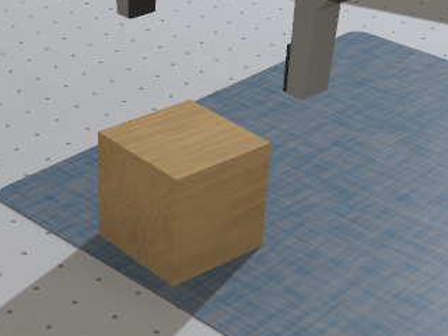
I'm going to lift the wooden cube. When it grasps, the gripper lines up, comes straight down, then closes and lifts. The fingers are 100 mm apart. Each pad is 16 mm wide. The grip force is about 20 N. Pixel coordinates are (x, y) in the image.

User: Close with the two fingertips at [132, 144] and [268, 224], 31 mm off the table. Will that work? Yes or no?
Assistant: Yes
